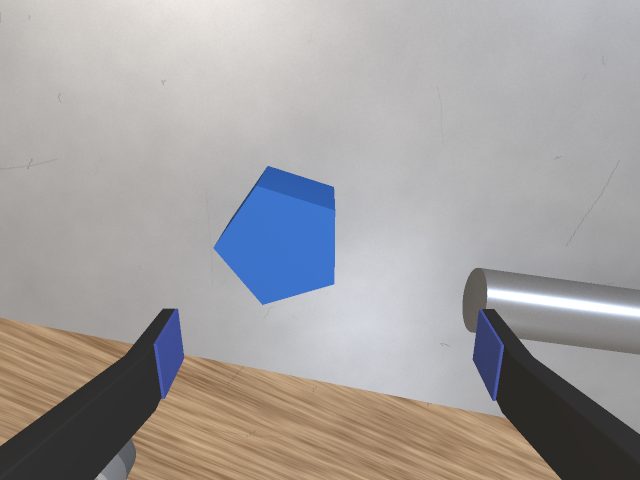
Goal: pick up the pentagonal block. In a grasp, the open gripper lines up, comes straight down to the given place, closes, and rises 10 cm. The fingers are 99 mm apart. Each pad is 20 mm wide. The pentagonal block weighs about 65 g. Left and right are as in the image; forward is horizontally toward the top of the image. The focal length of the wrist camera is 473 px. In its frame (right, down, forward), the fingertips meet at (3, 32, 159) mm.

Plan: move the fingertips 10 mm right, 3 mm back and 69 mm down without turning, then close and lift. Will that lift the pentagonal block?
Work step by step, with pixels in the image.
Open fingertips: (245, 261) and (454, 261)
Their height above the table: 14 mm
Way in: a finger hits the pentagonal block at (234, 263).
Answer: No

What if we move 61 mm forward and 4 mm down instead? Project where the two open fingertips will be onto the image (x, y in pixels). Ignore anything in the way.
(164, 151) and (495, 150)

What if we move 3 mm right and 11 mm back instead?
(193, 361) and (480, 363)

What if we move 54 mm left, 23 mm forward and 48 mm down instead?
(79, 223) and (317, 223)
